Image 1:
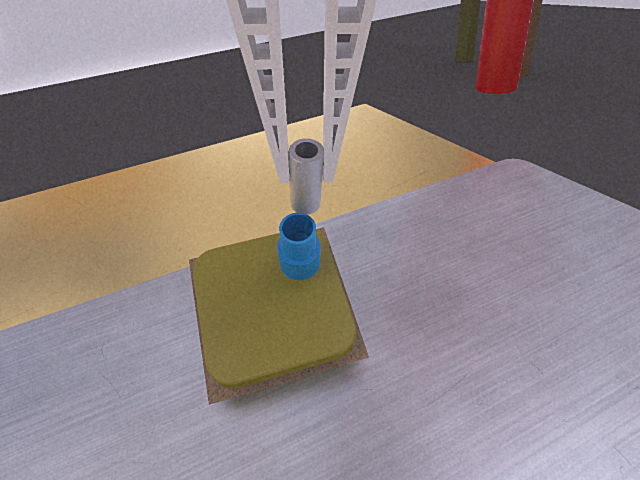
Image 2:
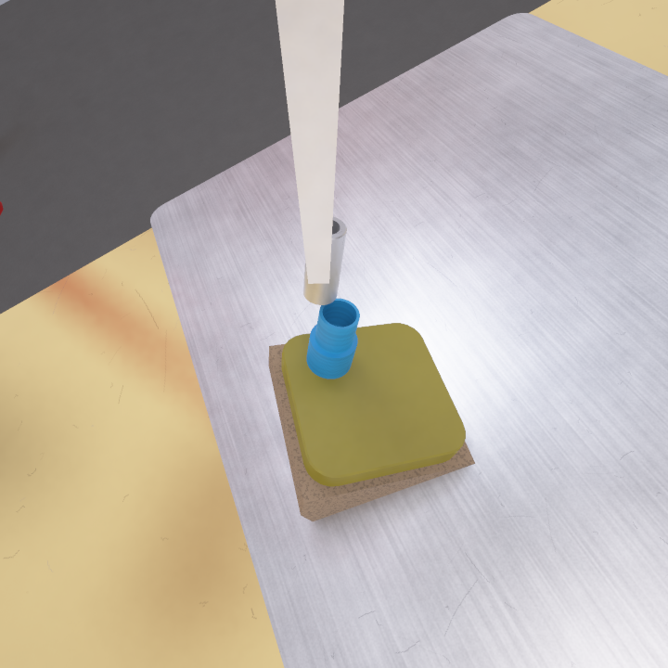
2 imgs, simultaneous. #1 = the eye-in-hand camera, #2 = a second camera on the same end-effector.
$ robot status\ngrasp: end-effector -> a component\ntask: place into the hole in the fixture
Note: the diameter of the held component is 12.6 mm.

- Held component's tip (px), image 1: [305, 202]
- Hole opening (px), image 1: [297, 227]
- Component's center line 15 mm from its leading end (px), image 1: [306, 178]
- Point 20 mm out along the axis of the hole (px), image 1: [295, 199]
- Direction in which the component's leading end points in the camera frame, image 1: [-0.05, 0.54, 0.84]
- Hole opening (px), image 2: [339, 313]
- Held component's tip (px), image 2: [320, 292]
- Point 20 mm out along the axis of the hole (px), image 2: [348, 275]
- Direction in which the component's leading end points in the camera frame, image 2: [-0.10, 0.64, 0.76]
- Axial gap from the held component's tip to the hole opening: 6.6 mm
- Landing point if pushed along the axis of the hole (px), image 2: [318, 304]
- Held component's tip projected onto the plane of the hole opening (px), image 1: [305, 211]
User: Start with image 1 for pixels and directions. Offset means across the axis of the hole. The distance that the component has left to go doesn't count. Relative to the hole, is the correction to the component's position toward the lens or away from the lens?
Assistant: Toward the lens
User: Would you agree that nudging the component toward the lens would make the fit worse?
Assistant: No
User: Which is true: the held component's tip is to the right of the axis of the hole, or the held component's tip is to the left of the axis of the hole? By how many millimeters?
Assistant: 3.7 mm right
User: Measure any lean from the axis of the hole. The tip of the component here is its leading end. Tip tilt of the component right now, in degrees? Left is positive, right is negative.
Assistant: +2°
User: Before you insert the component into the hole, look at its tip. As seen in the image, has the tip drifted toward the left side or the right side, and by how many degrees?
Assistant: The left side, 2 degrees
